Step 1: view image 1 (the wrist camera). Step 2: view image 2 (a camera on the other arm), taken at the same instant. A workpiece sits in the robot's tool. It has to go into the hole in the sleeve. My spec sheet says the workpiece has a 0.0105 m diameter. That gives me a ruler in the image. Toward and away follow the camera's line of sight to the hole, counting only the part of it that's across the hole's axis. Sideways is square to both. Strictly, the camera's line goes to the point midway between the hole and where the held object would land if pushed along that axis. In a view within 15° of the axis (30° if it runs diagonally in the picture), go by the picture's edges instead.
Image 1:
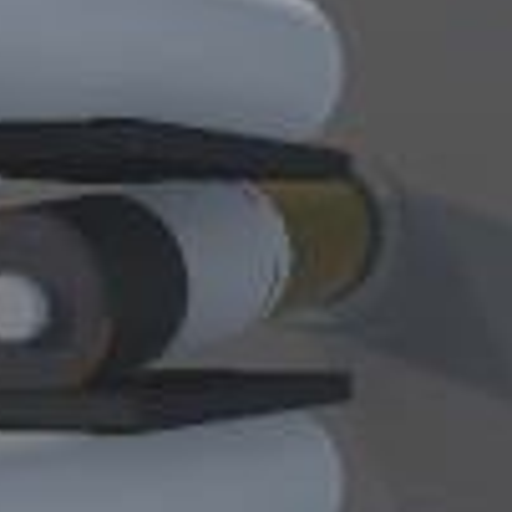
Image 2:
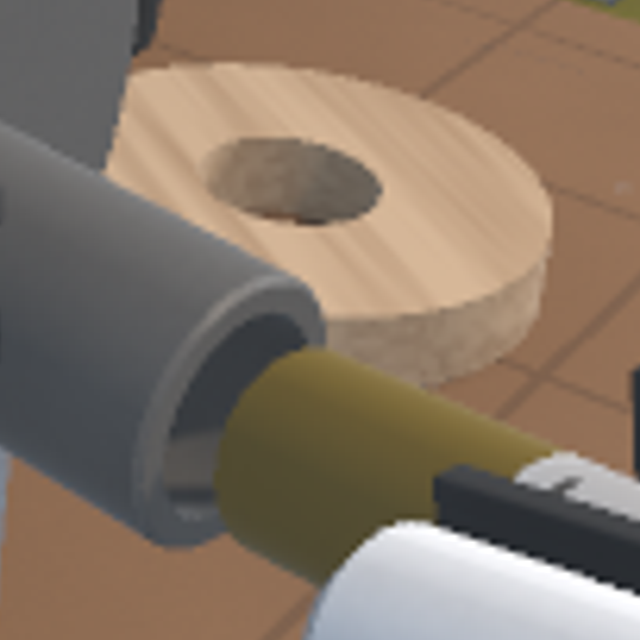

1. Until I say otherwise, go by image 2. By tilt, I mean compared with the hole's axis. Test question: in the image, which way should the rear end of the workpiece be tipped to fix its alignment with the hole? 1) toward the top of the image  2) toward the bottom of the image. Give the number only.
2
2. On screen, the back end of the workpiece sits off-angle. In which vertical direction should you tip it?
Down
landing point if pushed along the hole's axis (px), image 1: (310, 234)
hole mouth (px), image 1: (310, 231)
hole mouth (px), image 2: (237, 416)
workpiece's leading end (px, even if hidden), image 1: (302, 230)
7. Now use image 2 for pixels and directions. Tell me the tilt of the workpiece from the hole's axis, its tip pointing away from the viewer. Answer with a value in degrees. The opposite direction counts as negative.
15
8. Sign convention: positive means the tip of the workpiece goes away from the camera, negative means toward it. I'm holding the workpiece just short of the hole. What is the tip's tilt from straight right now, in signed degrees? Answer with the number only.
15
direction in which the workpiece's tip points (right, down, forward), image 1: [0.28, -0.11, 0.95]
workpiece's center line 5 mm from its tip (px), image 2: (360, 483)
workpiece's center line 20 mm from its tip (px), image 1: (196, 259)
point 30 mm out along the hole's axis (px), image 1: (237, 193)
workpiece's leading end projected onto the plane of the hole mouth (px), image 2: (235, 417)
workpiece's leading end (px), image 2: (291, 449)
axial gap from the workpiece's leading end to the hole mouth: 3.6 mm
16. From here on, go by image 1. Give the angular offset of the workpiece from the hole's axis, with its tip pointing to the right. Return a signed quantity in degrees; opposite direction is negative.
11
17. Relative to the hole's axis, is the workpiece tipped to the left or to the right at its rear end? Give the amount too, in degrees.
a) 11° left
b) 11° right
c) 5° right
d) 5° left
a
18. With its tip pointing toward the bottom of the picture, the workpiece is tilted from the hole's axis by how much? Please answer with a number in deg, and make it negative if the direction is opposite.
-9
